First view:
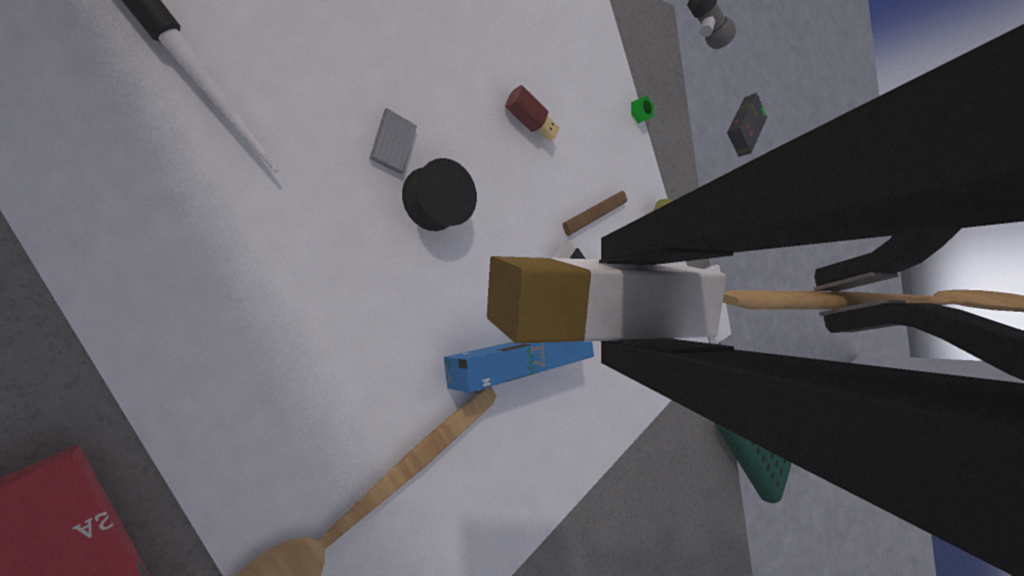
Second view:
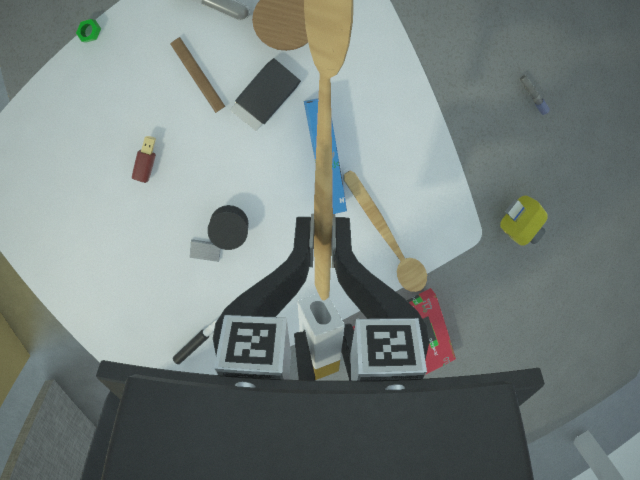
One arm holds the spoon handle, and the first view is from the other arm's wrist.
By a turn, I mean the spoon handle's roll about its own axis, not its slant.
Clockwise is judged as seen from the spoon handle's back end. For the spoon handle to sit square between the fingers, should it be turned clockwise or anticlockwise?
Clockwise
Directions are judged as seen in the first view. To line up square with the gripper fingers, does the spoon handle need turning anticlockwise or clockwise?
Anticlockwise
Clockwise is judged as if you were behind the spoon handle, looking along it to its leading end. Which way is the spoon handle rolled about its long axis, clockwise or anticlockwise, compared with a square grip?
Anticlockwise
